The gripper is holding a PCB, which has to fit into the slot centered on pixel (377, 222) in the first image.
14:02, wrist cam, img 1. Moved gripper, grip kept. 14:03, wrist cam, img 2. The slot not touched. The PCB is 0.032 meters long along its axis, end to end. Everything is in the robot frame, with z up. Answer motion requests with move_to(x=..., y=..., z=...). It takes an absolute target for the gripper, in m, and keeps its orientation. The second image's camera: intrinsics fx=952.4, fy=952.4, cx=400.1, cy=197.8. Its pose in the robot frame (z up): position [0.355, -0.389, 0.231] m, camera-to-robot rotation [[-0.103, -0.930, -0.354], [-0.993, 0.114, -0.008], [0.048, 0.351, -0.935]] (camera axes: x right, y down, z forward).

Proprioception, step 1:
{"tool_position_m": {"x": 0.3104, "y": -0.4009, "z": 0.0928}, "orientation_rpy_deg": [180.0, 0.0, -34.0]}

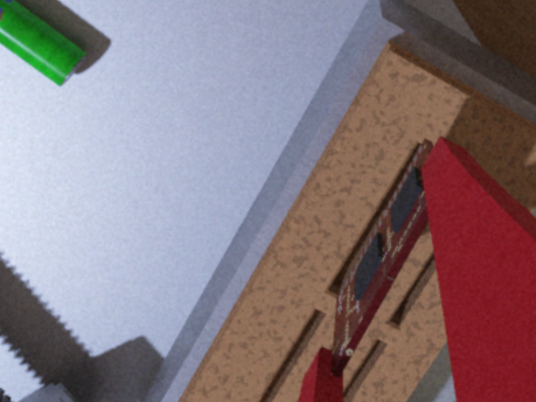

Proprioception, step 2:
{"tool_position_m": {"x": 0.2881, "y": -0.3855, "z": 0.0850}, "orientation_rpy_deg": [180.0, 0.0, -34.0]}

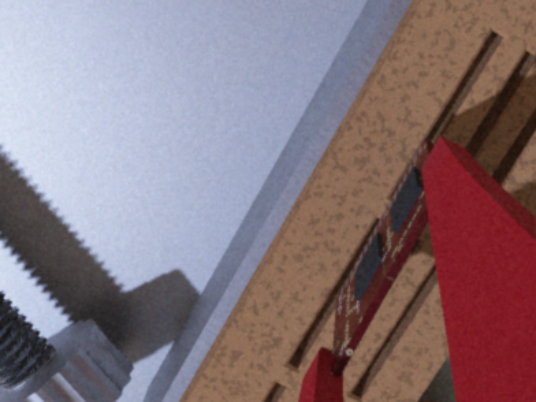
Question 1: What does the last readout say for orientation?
[180.0, 0.0, -34.0]
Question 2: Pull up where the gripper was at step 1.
{"x": 0.3104, "y": -0.4009, "z": 0.0928}
